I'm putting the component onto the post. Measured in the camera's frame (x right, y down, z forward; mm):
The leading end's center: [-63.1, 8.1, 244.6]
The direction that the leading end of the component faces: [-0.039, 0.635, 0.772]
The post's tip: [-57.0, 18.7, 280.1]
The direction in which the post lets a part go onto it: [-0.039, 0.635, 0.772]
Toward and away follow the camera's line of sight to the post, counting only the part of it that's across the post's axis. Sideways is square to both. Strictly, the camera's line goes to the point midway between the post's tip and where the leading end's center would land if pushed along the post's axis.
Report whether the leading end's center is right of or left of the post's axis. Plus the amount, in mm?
11.5 mm left
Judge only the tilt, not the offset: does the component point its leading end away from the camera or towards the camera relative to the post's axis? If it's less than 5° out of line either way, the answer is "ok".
ok
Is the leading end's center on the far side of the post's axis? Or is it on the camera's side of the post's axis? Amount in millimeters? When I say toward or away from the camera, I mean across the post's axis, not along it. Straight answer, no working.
11.3 mm to the camera's side
